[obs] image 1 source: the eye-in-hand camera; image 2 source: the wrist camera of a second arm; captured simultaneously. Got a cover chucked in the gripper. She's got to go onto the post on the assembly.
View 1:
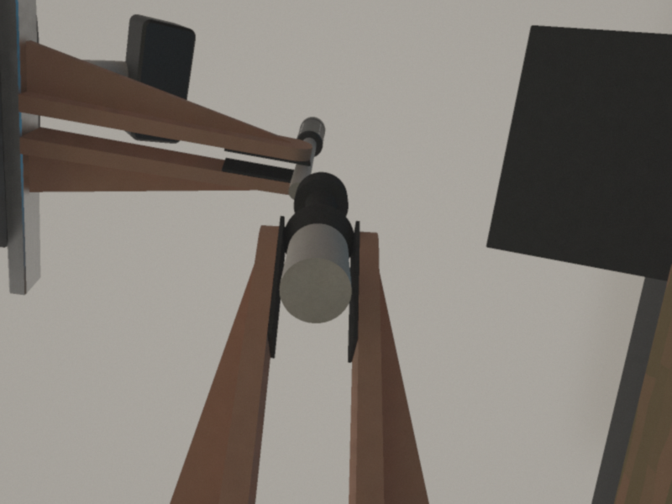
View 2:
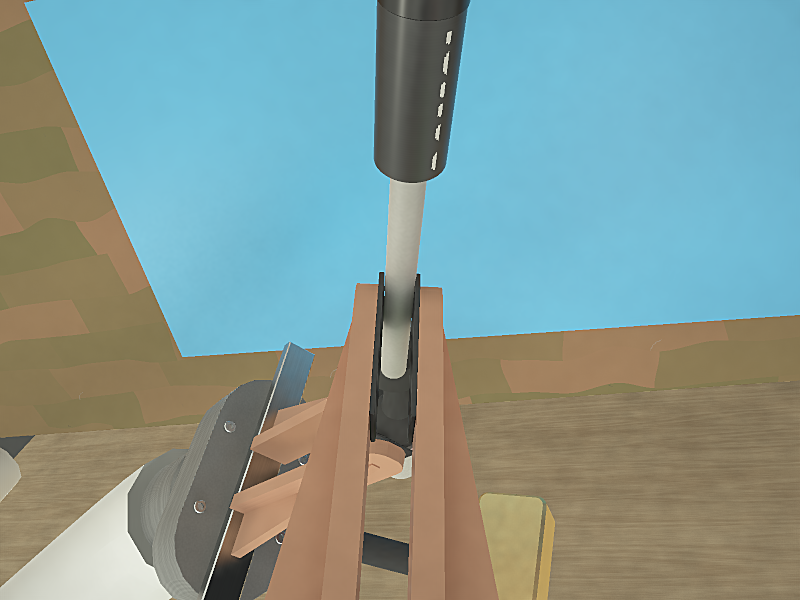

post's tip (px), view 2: x=393, y=367
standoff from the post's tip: 0.7 mm
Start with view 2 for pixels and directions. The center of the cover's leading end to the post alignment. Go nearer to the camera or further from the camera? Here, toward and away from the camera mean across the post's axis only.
nearer
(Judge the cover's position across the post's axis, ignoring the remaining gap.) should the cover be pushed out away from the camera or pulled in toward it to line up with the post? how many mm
pulled in toward the camera, 7.7 mm
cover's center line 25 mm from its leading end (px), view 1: x=320, y=220
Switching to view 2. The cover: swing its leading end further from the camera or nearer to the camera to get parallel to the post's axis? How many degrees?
0 deg
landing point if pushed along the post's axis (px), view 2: x=394, y=341
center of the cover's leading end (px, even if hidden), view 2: x=394, y=342
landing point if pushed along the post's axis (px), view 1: x=321, y=196
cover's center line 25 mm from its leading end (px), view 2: x=397, y=392
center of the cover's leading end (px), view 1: x=321, y=197
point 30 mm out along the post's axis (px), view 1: x=289, y=226
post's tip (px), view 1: x=298, y=191
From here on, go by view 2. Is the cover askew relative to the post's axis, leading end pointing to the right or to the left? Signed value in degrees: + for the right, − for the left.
-4
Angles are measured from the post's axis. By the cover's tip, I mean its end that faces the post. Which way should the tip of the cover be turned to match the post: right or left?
Right
